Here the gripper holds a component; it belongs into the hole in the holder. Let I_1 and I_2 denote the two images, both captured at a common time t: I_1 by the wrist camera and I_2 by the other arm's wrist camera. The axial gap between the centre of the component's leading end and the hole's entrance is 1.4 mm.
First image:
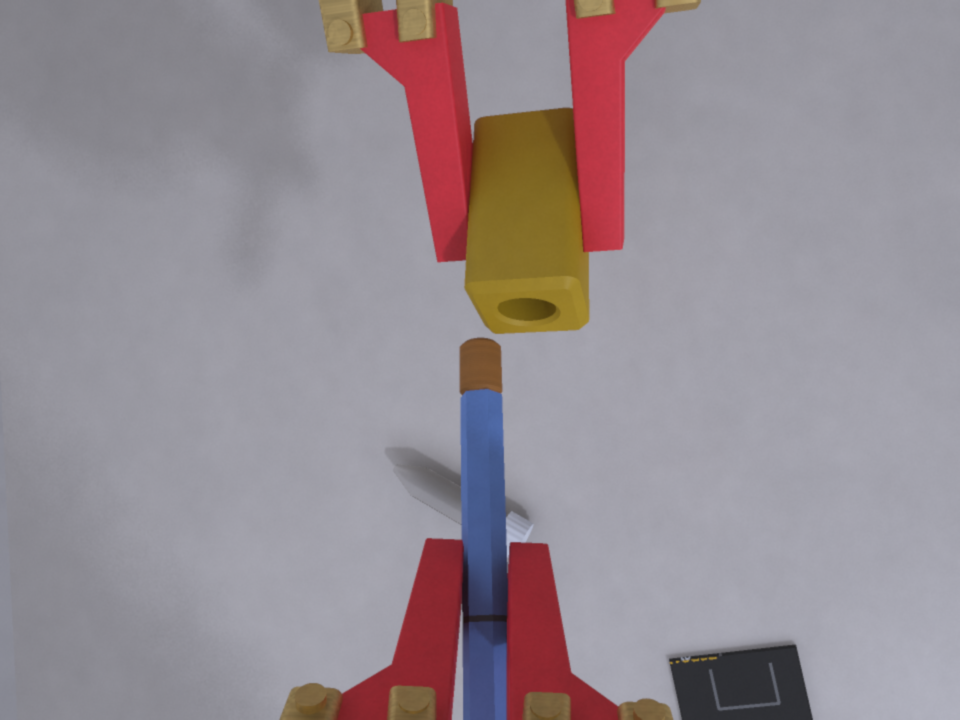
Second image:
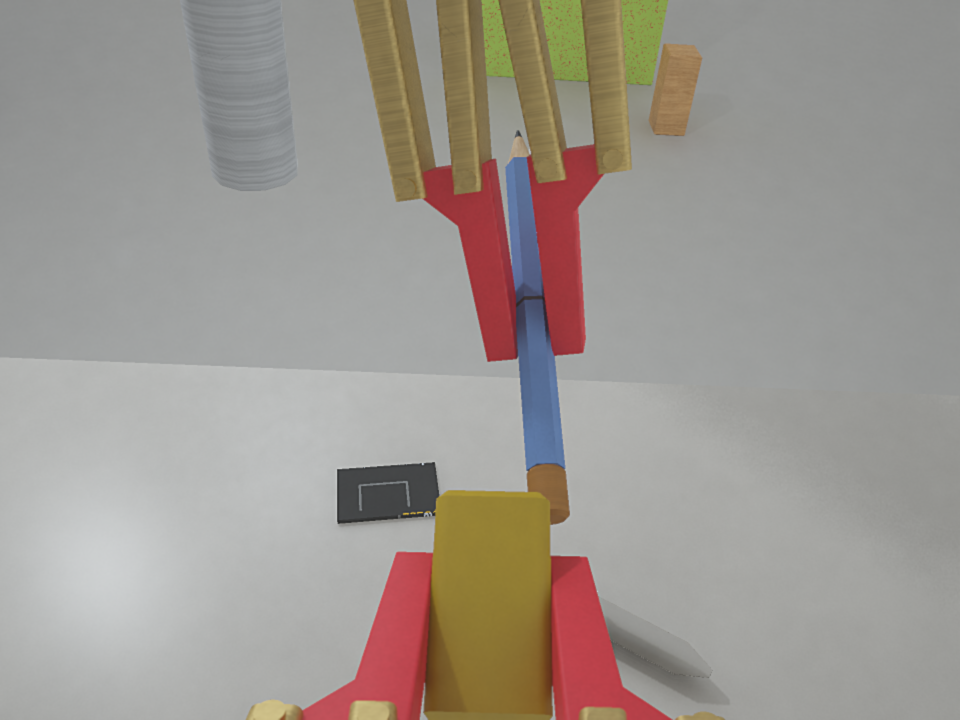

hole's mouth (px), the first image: (526, 312)
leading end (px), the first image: (480, 344)
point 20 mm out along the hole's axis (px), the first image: (524, 405)
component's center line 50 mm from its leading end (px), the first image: (484, 576)
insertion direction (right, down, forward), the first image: [0.04, -0.93, 0.36]
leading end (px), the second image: (550, 520)
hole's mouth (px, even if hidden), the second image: (494, 506)
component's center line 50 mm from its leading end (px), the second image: (534, 332)
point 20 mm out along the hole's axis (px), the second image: (496, 421)
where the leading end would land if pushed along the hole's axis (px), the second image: (550, 525)
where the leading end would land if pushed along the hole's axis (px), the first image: (480, 338)

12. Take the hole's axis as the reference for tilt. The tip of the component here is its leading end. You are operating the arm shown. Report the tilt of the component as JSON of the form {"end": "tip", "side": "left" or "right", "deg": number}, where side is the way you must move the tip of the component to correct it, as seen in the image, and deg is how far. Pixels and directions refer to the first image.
{"end": "tip", "side": "right", "deg": 4}

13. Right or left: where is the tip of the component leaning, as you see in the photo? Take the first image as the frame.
left

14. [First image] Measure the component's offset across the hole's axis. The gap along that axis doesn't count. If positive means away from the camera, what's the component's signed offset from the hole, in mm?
+14.6 mm
